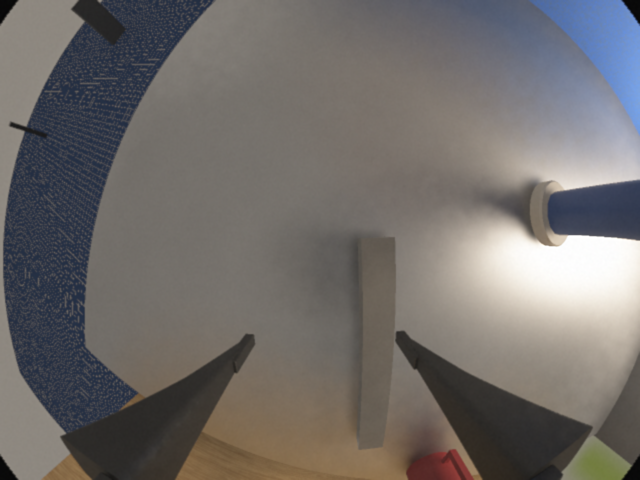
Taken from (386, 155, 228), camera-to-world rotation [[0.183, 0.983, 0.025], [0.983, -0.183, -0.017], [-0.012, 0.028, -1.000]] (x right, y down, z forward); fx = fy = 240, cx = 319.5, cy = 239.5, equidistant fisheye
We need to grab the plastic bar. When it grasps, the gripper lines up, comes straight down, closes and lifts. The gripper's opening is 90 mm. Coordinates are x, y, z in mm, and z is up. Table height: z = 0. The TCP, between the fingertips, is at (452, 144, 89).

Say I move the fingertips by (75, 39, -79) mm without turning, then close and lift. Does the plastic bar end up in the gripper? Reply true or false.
true

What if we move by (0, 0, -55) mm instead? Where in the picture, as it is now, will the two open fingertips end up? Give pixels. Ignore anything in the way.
(272, 312) and (377, 310)

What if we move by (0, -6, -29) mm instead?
(257, 324) and (376, 322)
